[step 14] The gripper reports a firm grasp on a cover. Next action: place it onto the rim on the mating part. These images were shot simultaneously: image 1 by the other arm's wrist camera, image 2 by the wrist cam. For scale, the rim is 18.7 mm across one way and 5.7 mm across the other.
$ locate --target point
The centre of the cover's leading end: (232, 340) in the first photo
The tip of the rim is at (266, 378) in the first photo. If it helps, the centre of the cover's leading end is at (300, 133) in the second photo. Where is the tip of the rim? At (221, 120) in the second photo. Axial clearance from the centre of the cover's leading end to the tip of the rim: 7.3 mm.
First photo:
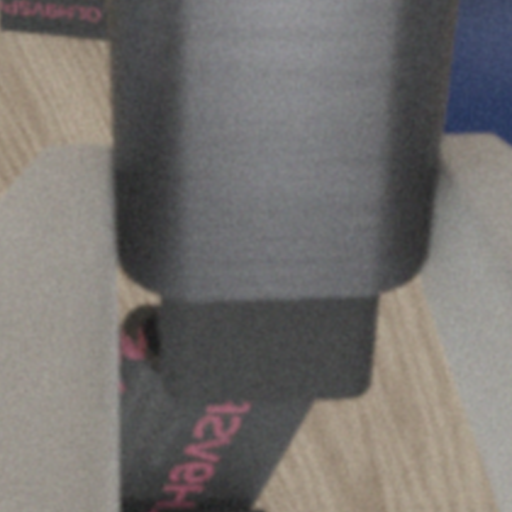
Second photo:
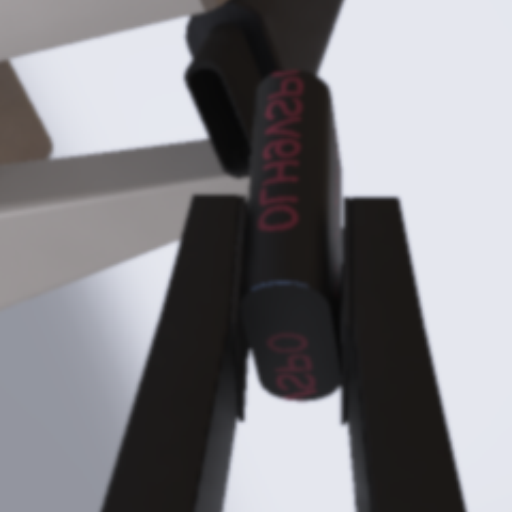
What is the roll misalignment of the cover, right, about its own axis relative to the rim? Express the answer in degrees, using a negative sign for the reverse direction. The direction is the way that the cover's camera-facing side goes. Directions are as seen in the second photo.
15
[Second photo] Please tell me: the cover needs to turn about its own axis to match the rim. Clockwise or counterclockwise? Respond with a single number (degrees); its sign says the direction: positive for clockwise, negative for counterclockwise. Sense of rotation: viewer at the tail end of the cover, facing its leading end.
-15
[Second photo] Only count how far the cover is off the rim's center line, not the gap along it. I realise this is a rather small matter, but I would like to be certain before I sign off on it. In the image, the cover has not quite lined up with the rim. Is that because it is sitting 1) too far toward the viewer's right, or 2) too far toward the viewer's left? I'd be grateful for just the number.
1
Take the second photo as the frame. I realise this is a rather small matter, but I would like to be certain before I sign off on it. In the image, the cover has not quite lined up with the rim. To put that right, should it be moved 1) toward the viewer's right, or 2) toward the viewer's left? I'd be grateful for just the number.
2
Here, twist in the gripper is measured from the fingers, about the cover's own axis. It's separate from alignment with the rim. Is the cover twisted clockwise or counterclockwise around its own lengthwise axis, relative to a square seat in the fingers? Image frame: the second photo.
Counterclockwise
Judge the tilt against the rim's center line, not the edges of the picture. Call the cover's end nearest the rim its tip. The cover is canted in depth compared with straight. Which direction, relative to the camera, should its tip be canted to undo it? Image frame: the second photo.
Away from the camera
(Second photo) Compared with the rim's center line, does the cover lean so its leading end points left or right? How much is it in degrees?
13 deg left
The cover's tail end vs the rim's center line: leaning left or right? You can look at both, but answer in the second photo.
Right
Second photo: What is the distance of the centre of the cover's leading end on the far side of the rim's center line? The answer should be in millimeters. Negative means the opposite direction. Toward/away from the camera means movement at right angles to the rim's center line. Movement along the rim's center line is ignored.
-6.6
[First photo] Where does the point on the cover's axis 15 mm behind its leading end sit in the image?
(179, 440)
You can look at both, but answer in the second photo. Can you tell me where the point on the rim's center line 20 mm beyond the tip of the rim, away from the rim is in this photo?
(189, 186)
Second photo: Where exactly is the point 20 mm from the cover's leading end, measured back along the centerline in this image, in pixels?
(295, 248)
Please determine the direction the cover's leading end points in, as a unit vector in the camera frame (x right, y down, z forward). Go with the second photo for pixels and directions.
[0.09, -0.74, 0.66]
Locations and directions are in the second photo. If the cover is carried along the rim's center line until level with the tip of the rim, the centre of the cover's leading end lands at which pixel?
(308, 110)
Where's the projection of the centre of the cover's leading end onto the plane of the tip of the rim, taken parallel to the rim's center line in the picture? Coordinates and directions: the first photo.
(234, 284)
